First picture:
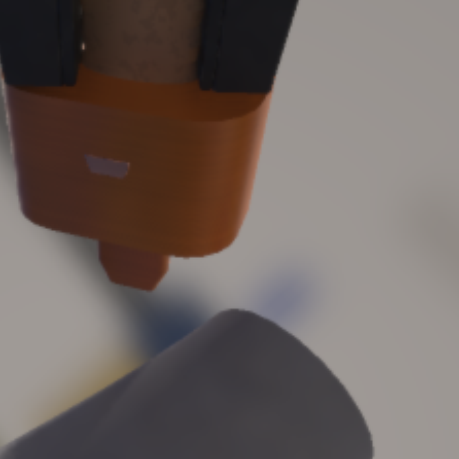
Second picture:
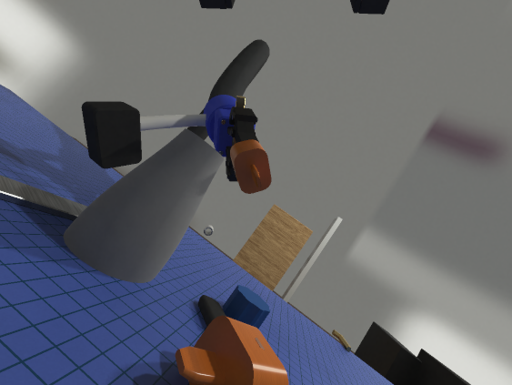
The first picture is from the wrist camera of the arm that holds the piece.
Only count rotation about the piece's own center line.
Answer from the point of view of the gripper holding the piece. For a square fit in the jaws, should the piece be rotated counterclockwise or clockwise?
Counterclockwise
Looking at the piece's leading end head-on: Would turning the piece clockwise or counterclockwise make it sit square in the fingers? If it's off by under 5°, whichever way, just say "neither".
Clockwise
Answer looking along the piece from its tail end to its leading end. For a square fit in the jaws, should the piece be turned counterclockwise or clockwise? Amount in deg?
18° counterclockwise
